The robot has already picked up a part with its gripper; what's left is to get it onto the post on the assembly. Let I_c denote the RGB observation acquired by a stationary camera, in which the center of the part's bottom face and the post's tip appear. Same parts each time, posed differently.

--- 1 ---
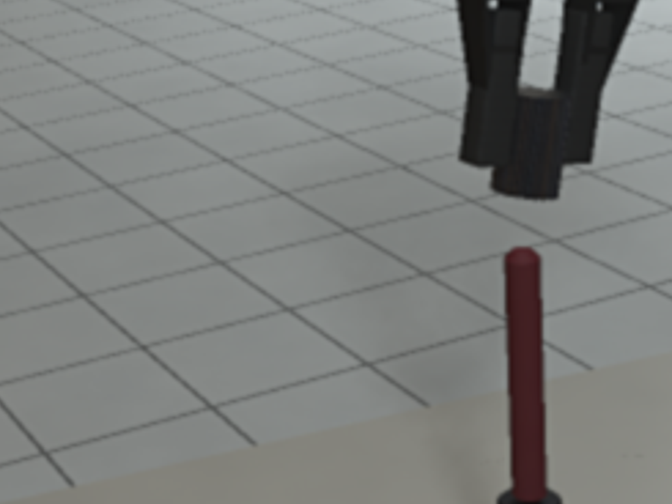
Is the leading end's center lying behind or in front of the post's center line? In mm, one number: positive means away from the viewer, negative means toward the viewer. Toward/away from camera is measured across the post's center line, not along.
1.6
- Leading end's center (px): (524, 192)

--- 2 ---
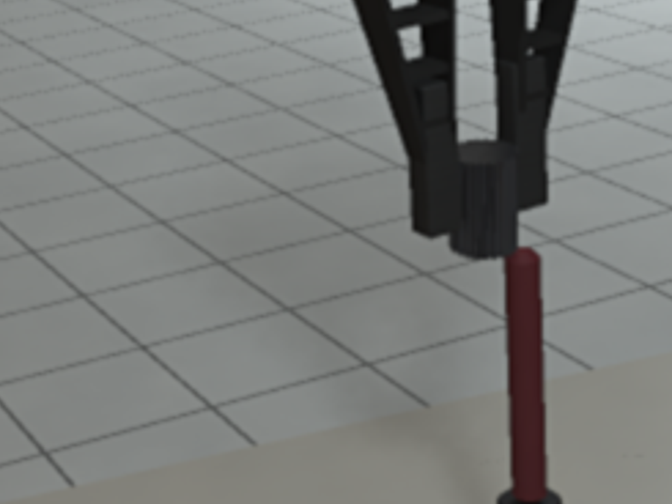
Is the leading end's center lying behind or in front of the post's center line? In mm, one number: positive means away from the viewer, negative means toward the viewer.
-2.6
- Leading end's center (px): (483, 245)

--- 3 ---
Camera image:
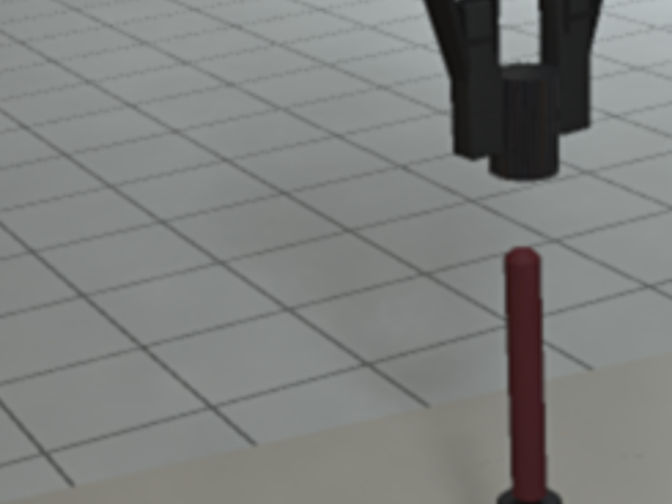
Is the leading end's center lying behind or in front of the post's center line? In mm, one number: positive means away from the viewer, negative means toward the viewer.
-2.0
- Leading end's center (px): (523, 171)

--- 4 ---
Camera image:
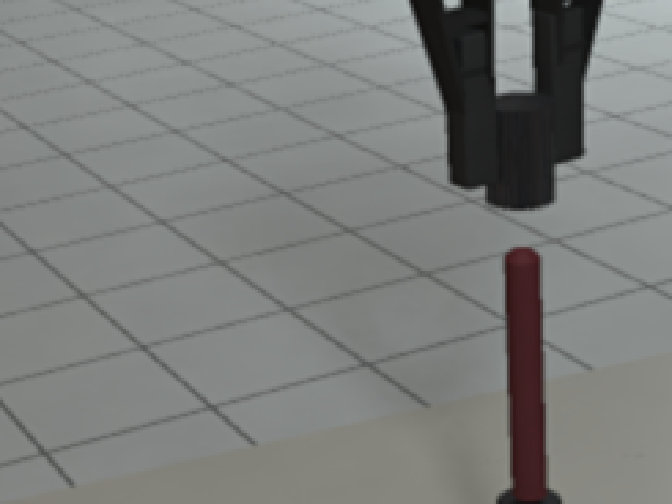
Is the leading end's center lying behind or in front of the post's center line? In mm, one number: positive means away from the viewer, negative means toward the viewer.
0.0
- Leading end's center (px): (520, 199)

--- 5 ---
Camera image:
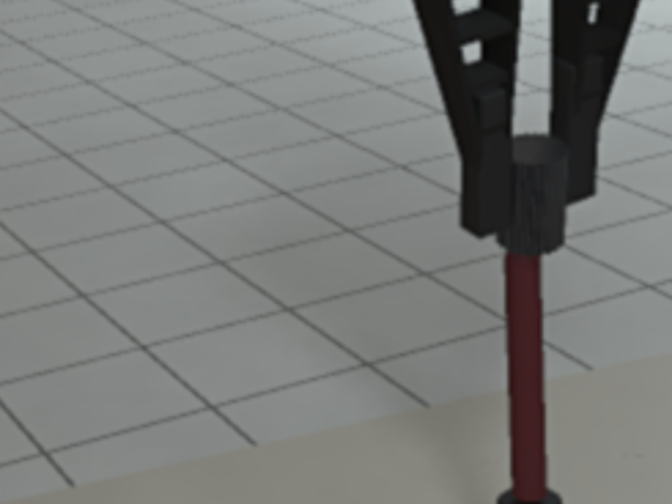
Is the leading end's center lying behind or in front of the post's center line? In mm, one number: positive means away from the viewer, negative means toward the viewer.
-1.0
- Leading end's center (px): (529, 239)

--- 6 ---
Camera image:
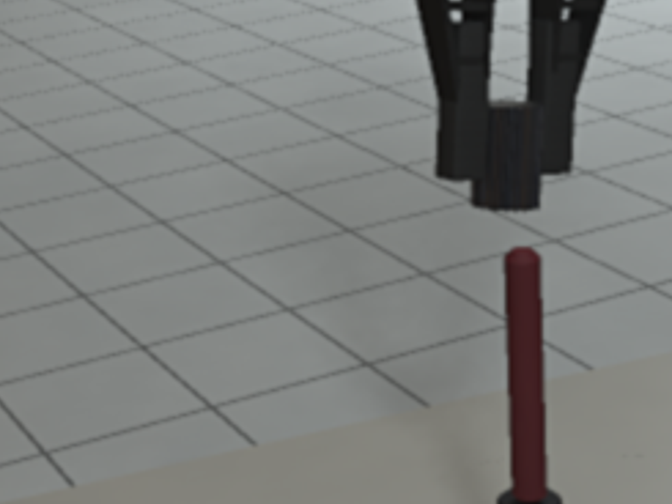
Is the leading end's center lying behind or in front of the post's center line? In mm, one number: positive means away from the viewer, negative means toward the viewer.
-2.5
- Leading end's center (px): (504, 206)

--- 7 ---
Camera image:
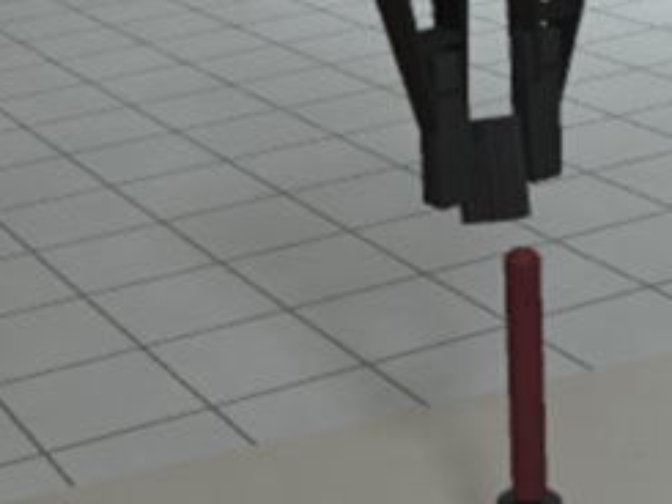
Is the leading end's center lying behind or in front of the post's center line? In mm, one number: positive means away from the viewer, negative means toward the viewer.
-3.6
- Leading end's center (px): (496, 220)

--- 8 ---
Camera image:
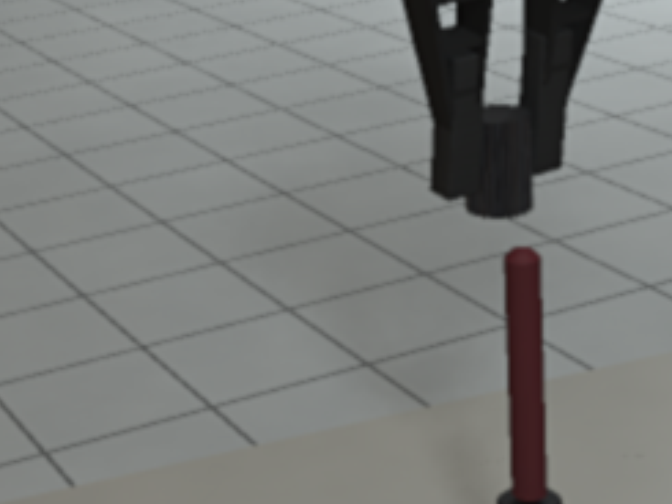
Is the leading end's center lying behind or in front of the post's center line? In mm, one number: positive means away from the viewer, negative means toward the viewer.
11.9
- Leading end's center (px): (499, 207)
